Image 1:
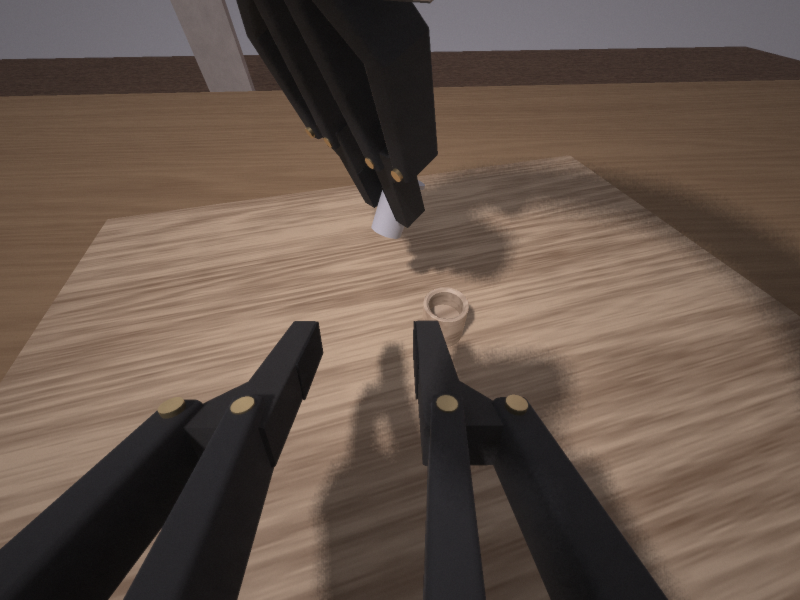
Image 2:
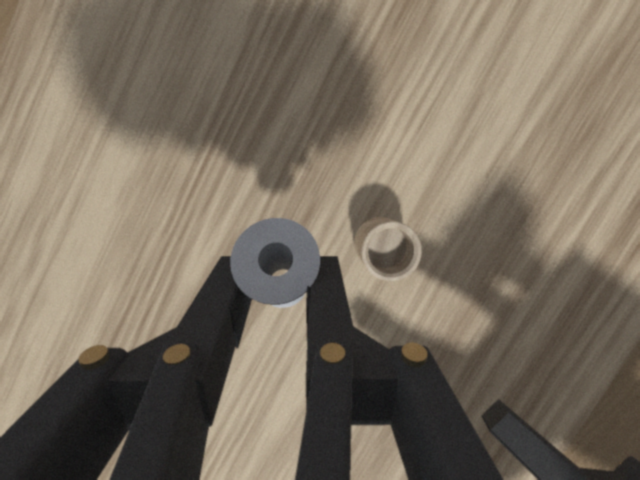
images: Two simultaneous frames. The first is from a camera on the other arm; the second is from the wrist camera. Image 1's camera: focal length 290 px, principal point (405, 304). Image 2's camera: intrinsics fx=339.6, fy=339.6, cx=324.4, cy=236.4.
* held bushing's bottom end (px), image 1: (386, 231)
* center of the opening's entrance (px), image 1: (446, 303)
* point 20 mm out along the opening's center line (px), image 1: (450, 278)
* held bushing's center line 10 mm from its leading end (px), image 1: (391, 214)
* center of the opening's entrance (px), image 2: (391, 251)
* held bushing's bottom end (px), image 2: (283, 282)
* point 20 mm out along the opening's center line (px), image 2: (404, 261)
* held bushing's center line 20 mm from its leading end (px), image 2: (278, 268)
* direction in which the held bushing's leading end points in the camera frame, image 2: [-0.05, 0.33, 0.94]
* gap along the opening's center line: 29.0 mm
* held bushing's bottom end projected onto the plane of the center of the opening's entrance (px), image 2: (289, 264)
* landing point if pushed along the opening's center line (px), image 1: (388, 269)
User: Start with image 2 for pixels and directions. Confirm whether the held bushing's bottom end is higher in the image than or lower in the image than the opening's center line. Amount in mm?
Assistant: 5.2 mm lower
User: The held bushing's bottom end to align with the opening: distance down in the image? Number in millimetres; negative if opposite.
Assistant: -5.2
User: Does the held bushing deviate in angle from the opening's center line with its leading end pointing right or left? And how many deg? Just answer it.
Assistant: 1° left
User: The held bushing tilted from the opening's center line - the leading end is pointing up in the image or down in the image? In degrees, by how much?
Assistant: 27° down
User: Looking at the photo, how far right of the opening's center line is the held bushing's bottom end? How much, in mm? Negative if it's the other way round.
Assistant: -43.9
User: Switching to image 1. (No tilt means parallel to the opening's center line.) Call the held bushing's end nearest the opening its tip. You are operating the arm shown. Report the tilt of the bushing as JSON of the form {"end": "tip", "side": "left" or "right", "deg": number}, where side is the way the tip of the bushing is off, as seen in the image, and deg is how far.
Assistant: {"end": "tip", "side": "left", "deg": 19}
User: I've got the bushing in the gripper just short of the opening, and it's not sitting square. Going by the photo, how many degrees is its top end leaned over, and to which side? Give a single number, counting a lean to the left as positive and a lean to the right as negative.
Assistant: -19°
